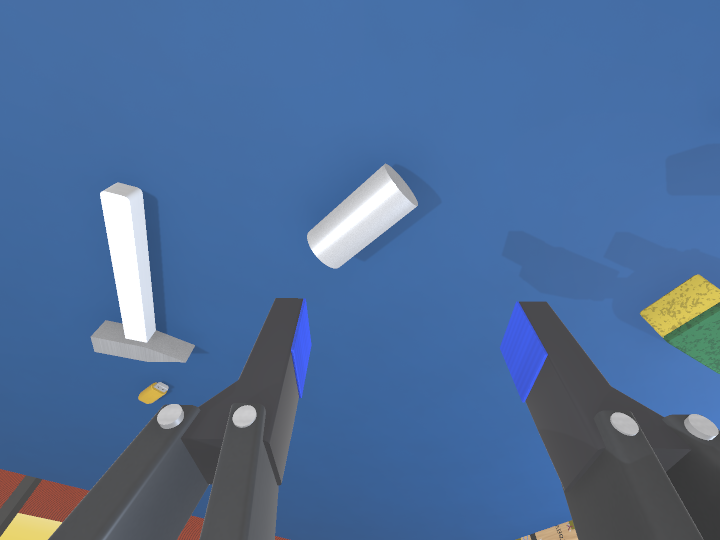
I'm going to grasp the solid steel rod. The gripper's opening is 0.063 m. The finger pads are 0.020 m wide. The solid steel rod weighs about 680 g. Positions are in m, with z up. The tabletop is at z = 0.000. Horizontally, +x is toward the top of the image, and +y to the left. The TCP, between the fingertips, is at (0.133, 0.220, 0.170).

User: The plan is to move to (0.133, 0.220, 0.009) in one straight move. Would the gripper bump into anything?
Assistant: No

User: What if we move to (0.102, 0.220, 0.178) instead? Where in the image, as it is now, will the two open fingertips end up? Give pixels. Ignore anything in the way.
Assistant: (313, 400) and (491, 403)
